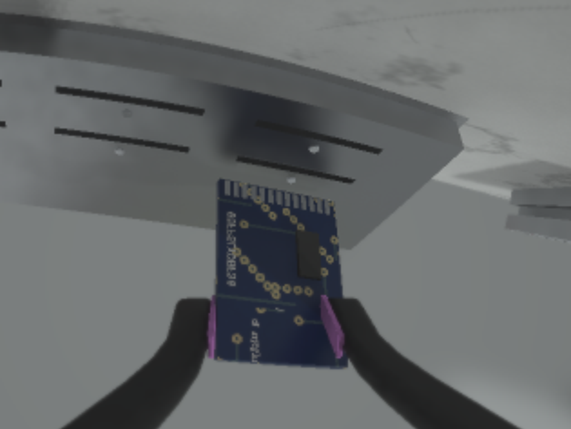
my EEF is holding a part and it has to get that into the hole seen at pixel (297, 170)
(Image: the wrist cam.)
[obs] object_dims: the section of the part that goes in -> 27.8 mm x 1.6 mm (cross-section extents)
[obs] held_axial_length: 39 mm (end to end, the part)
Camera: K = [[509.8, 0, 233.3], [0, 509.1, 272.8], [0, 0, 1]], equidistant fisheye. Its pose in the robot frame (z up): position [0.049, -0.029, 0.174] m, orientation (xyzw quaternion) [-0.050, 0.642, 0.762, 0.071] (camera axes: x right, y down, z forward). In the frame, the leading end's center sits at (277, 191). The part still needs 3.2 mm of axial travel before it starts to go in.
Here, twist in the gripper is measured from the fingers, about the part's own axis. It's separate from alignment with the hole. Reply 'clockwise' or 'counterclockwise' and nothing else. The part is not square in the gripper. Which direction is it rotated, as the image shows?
clockwise
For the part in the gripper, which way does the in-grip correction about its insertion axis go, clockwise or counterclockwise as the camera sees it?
counterclockwise
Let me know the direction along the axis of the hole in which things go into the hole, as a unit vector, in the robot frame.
[0.16, 0.55, -0.82]
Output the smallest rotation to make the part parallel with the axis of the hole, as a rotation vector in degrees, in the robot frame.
[0, 0, 0]
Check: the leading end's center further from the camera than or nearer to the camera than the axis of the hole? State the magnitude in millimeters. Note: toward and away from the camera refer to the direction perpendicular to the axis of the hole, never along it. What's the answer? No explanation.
further, 3 mm
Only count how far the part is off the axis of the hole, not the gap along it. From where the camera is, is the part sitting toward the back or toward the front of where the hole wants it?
back
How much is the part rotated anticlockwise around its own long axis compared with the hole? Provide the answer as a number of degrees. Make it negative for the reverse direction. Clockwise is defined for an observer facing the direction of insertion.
-2.1
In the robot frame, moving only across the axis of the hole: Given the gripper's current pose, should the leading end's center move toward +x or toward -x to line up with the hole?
-x
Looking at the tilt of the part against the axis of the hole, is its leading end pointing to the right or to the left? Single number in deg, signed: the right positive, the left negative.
0.0
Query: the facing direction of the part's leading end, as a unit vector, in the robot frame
[0.16, 0.55, -0.82]
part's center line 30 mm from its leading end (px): (283, 320)
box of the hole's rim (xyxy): [235, 155, 355, 184]
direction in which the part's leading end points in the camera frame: [0.00, -0.92, 0.40]
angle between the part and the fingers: 47.7°
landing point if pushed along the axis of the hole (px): (277, 179)
